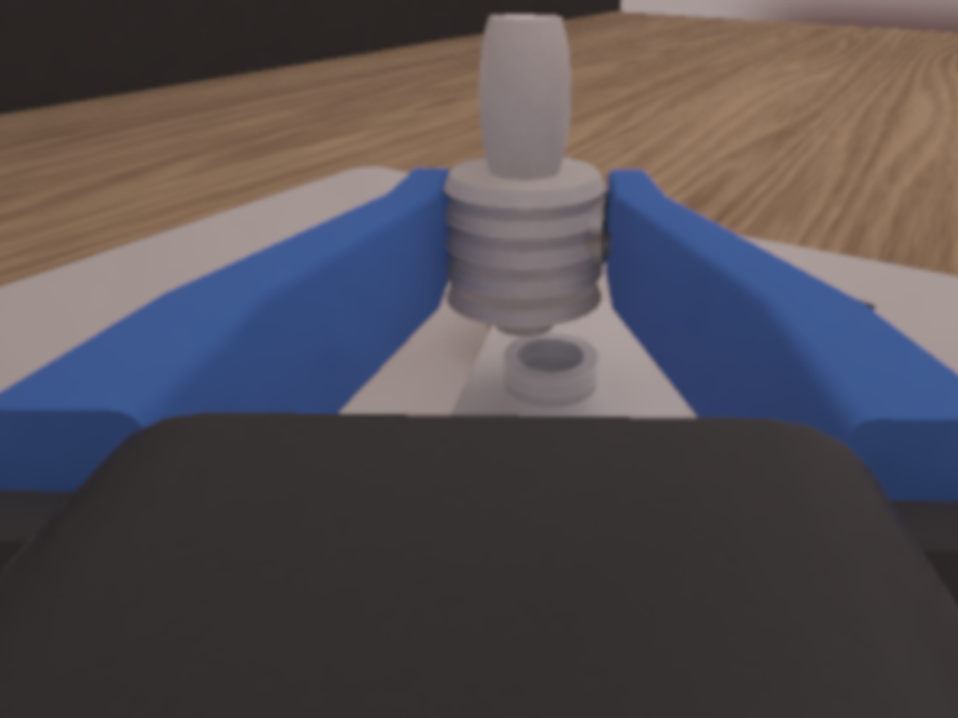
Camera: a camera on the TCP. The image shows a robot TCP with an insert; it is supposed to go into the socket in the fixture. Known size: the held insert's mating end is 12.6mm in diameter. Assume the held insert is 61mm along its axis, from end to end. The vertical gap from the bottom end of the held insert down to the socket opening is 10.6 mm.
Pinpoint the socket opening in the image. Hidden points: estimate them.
[551, 354]

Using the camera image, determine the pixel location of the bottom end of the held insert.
[524, 323]

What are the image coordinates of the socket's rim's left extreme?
[517, 354]

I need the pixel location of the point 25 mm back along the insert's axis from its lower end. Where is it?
[524, 204]

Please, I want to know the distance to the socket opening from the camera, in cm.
17.7 cm

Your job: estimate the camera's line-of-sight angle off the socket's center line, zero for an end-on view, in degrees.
61

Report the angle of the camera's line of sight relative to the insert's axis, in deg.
65

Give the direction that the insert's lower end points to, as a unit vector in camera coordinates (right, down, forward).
[-0.01, 0.97, 0.23]

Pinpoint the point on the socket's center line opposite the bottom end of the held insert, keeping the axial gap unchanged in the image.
[552, 309]

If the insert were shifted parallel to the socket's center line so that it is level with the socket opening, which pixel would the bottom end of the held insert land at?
[523, 370]

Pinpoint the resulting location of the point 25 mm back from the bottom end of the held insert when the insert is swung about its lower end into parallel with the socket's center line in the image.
[525, 206]

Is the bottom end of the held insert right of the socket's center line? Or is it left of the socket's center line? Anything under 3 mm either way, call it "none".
left

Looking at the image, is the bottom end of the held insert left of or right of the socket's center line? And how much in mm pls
6 mm left

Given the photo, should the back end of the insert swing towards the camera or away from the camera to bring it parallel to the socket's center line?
towards

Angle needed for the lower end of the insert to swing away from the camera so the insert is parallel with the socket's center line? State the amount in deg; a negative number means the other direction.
2

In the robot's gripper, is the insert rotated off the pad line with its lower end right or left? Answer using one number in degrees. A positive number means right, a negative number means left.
0

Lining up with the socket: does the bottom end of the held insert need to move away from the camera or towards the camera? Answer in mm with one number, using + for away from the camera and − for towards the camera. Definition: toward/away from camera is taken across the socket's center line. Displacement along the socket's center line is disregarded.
7

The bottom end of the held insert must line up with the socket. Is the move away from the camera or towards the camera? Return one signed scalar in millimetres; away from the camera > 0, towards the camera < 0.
7

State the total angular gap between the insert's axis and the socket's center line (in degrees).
2
